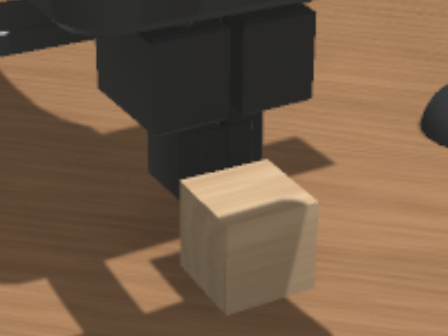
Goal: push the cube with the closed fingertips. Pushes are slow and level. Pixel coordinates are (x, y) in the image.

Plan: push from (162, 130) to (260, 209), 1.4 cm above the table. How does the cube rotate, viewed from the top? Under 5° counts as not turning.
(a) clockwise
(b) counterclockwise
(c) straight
a
